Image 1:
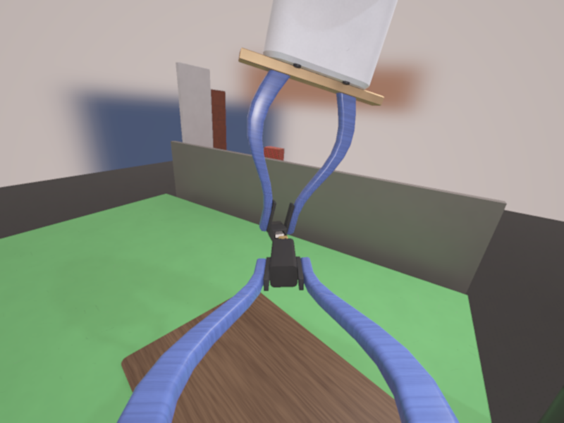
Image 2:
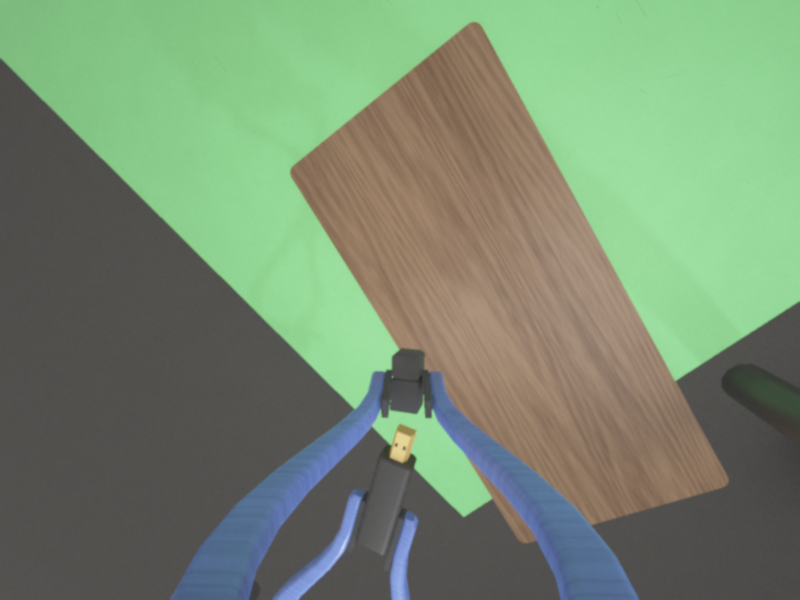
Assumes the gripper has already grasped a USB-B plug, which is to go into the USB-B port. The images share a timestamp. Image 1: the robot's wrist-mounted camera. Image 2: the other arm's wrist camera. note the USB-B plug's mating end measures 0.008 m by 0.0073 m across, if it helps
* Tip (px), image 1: (283, 240)
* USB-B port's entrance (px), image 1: (280, 236)
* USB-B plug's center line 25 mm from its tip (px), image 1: (283, 255)
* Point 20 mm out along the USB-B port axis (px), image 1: (286, 245)
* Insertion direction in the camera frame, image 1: [-0.24, -0.23, 0.94]
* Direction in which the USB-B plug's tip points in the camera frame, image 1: [0.00, -0.25, 0.97]
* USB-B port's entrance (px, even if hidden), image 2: (406, 408)
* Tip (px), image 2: (406, 430)
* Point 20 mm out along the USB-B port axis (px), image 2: (405, 454)
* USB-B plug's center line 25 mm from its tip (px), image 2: (390, 483)
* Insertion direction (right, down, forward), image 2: [0.03, -1.00, -0.08]
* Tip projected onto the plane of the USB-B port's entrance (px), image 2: (407, 408)
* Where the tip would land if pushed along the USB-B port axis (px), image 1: (280, 236)
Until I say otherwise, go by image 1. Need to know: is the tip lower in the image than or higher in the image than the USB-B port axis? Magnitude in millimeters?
Lower, 0.1 mm
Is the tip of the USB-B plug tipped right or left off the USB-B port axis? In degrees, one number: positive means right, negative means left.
14
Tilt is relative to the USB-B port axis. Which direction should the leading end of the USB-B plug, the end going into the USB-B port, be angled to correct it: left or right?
left
